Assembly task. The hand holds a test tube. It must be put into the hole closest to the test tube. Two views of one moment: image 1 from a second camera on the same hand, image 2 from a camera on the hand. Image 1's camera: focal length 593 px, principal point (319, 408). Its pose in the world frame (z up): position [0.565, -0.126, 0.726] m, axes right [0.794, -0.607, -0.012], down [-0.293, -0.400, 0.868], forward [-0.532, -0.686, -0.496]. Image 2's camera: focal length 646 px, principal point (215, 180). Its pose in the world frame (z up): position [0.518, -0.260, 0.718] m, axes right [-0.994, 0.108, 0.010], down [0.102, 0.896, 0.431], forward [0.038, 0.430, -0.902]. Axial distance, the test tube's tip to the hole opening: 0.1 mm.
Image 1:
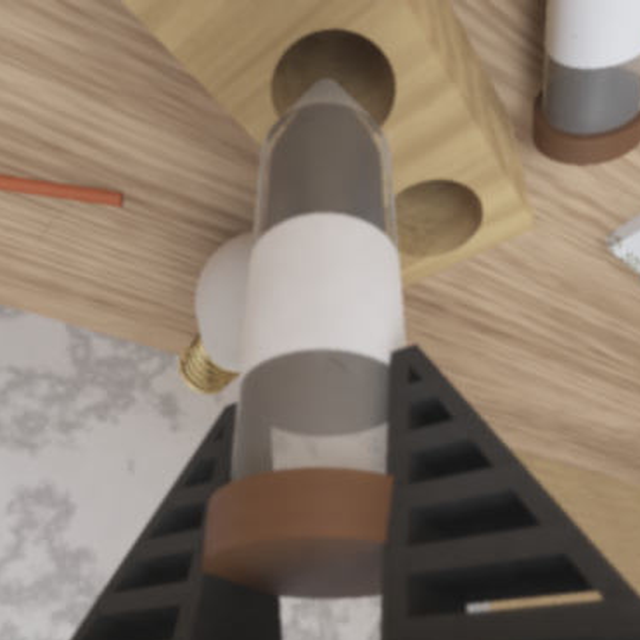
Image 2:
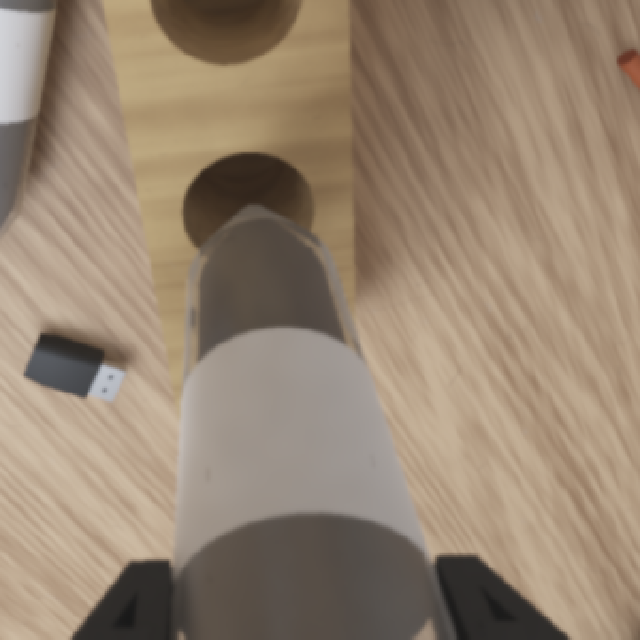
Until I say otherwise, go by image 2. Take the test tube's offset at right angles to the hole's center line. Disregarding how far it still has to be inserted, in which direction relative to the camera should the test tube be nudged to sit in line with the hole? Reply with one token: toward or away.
toward
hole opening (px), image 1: (333, 94)
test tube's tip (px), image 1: (326, 93)
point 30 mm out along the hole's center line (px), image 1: (333, 183)
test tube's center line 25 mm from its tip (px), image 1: (325, 165)
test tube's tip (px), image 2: (253, 218)
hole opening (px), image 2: (248, 213)
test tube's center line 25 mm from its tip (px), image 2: (262, 285)
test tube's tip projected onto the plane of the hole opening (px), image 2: (253, 218)
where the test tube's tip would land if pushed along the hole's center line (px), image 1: (326, 92)
